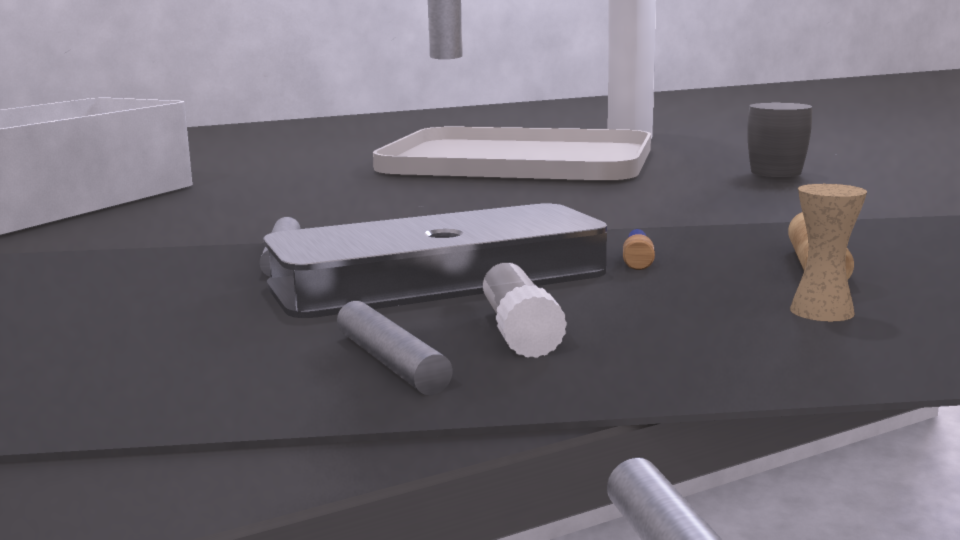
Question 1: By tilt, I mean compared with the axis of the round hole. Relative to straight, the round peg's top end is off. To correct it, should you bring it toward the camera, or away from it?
away
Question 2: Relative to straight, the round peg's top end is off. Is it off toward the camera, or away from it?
toward
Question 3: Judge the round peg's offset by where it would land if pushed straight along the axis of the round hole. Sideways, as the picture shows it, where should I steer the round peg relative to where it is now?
Further left
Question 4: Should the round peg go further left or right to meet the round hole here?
left
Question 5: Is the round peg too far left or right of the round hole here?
right
